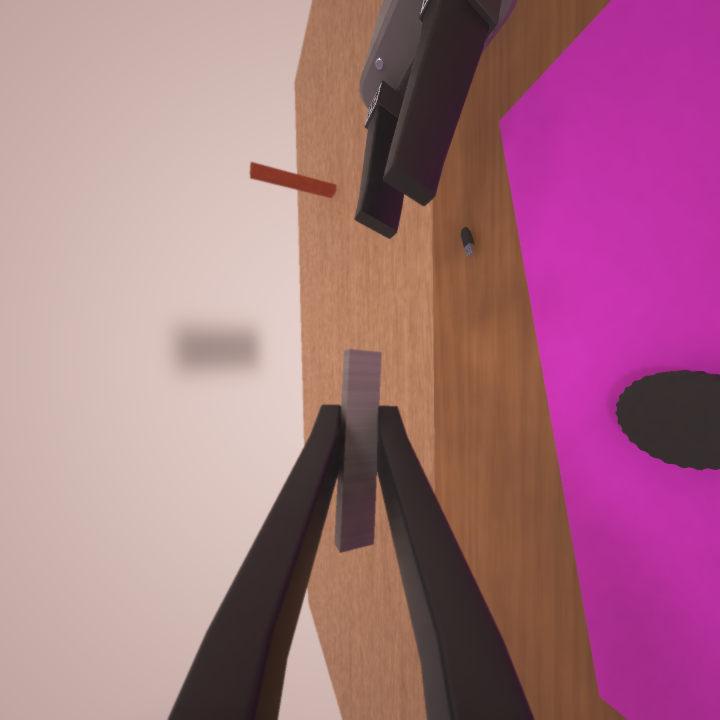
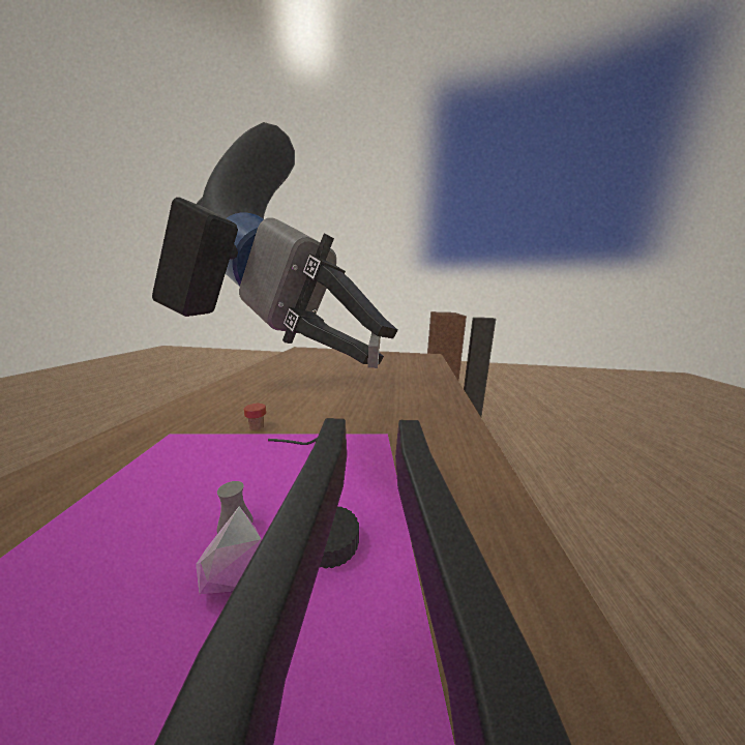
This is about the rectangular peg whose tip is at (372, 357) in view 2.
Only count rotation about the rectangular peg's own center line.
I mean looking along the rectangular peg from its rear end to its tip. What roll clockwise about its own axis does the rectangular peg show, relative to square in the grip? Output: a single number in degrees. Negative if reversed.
+25
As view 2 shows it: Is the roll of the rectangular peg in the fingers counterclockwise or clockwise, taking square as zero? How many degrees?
25 degrees counterclockwise
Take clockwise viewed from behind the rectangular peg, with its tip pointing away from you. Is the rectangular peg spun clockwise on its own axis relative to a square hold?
yes
